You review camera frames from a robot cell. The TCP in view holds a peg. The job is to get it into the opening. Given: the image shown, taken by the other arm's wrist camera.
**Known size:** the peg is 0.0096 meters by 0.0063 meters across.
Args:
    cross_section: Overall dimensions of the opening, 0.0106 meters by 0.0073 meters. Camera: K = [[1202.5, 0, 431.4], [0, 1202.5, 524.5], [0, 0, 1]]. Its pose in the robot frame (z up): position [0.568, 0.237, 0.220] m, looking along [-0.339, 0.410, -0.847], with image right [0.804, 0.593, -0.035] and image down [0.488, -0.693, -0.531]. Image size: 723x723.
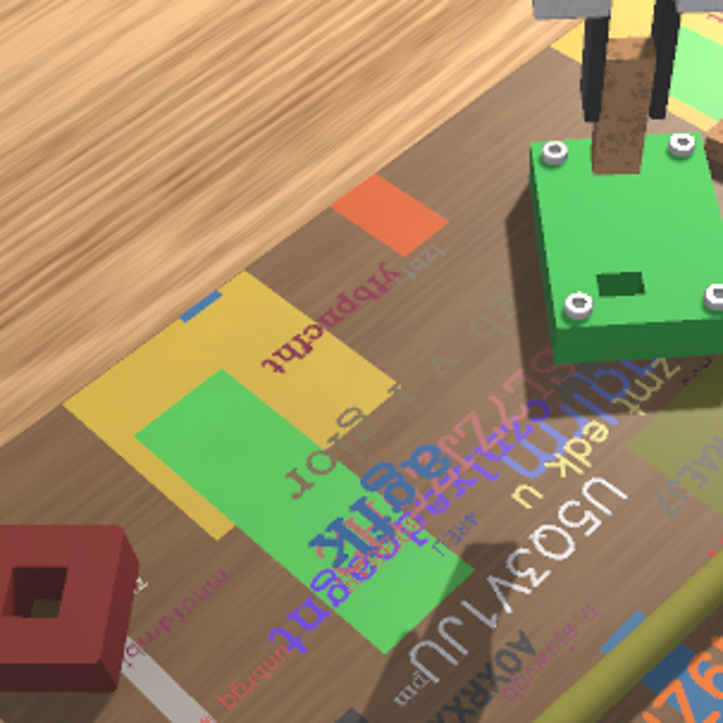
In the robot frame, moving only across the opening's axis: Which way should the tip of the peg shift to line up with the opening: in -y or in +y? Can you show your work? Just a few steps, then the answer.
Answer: Move right ≈ 4.6 mm, along [0.90, 0.45, 0.00]
Move away from the camera ≈ 1.0 mm, along [-0.45, 0.90, 0.00]
y: 4.6 × 0.45 + 1.0 × 0.9 = 3.0 mm
=> +y
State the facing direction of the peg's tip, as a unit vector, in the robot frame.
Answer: [0.00, 0.00, -1.00]
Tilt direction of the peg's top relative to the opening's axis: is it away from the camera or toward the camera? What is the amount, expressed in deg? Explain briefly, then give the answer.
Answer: If it were straight, the peg would be seen about 49° from end-on
It's seen about 49° from end-on
Its top leans 49 - 49 = 0°
=> 0°
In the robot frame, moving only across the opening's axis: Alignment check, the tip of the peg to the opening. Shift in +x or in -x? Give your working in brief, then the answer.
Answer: Move right ≈ 4.6 mm, along [0.90, 0.45, 0.00]
Move away from the camera ≈ 1.0 mm, along [-0.45, 0.90, 0.00]
x: 4.6 × 0.9 + 1.0 × -0.45 = 3.7 mm
=> +x
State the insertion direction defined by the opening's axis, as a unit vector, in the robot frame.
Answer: [0.00, 0.00, -1.00]
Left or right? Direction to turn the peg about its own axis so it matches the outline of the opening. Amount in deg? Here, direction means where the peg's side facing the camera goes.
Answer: right, 2°
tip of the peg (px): (614, 164)
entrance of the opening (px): (620, 284)
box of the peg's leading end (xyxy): [590, 152, 639, 175]
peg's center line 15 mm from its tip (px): (622, 104)
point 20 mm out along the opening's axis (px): (629, 219)
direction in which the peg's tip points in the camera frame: [0.03, 0.53, 0.85]
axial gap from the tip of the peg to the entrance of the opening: 35.7 mm
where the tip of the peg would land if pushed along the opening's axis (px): (600, 285)
